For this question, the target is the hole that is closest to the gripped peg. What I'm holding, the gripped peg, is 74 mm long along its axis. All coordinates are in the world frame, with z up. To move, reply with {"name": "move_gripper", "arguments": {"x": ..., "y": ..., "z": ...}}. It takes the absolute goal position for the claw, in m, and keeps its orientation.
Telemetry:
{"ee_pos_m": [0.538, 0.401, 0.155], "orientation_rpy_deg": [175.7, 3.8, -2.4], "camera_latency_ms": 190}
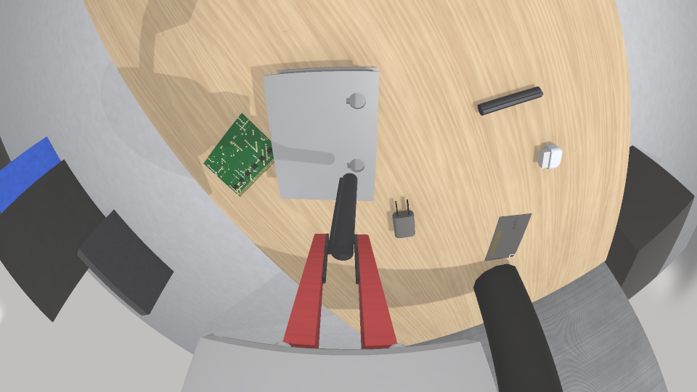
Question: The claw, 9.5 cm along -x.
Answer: {"name": "move_gripper", "arguments": {"x": 0.443, "y": 0.401, "z": 0.155}}
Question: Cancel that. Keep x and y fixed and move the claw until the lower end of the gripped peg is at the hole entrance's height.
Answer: {"name": "move_gripper", "arguments": {"x": 0.538, "y": 0.401, "z": 0.125}}
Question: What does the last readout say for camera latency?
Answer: 190 ms
